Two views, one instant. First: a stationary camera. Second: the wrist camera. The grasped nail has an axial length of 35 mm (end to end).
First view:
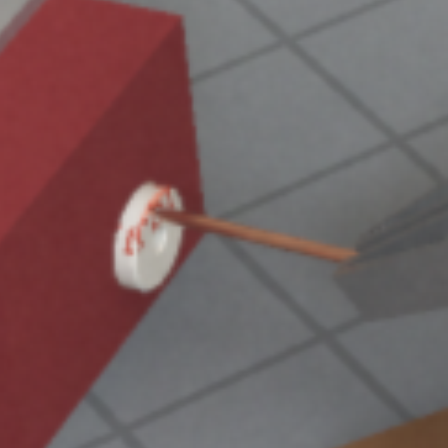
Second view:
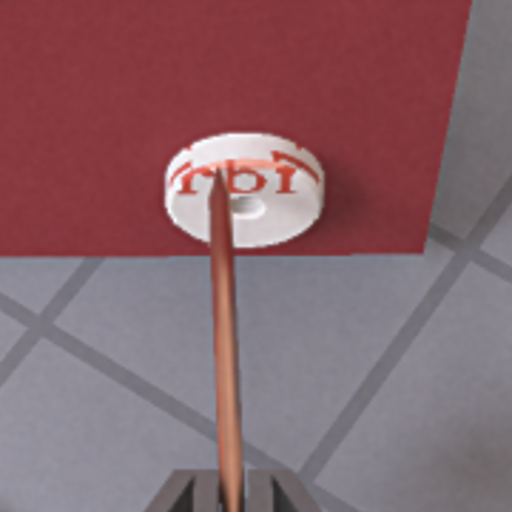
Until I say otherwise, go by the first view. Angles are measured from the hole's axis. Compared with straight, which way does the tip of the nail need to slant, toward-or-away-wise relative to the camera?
Away from the camera
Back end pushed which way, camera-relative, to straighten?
Toward the camera.
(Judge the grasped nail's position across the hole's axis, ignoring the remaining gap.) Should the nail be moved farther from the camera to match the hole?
Yes
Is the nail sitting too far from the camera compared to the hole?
No
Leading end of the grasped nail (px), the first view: [148, 210]
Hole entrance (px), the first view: [160, 239]
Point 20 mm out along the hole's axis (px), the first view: [310, 271]
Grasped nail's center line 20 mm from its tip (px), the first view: [304, 247]
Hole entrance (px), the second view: [244, 208]
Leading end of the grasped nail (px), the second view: [218, 166]
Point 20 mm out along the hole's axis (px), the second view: [245, 429]
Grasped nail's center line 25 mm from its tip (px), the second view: [231, 466]
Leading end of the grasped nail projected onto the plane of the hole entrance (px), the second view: [218, 165]
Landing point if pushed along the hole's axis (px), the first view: [147, 210]
